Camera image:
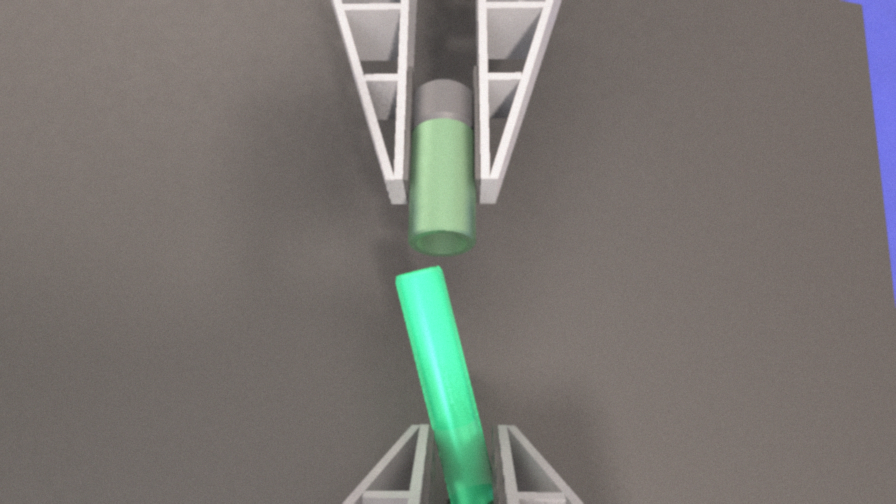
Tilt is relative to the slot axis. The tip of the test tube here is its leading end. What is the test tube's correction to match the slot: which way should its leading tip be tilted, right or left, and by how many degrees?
Right, 15 degrees
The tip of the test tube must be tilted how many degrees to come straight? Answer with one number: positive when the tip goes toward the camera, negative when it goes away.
-24°
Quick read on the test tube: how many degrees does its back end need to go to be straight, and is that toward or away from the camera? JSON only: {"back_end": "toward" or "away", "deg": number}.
{"back_end": "toward", "deg": 24}
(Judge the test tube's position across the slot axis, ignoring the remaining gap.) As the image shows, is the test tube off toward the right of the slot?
No
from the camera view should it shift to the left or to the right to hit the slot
to the right
